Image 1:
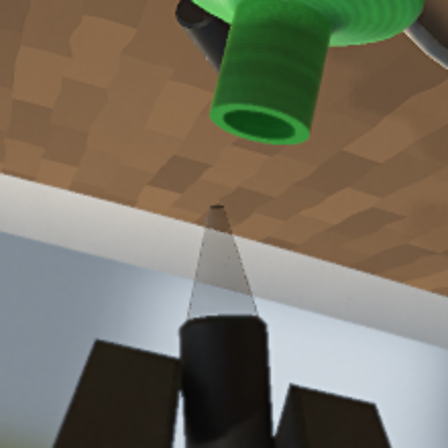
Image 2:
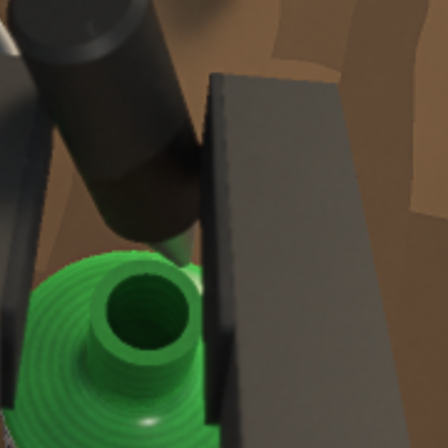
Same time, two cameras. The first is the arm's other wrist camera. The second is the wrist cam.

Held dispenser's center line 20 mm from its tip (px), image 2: x=148, y=179
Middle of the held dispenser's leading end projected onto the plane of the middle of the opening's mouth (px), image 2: x=173, y=302
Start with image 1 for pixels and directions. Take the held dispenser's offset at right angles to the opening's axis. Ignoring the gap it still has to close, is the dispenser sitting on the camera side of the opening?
No
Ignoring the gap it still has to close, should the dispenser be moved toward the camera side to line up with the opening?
Yes
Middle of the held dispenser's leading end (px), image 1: x=216, y=206
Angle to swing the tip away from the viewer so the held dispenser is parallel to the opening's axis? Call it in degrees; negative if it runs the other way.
1
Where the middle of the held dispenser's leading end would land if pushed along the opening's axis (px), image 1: x=236, y=123
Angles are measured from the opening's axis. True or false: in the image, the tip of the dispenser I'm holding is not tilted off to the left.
False
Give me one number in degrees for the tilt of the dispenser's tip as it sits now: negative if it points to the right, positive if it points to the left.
+16°
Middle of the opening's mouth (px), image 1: x=259, y=125
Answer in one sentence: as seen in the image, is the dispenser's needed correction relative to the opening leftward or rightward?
Its needed correction is rightward.
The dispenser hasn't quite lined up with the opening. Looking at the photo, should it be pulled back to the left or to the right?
It should be pulled back to the right.
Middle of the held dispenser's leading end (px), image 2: x=182, y=260
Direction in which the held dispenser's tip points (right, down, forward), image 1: [-0.05, -1.00, 0.05]
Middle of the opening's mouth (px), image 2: x=147, y=311
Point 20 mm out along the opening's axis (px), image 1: x=229, y=255
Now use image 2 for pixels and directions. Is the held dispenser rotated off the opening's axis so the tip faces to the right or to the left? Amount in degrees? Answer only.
15° right
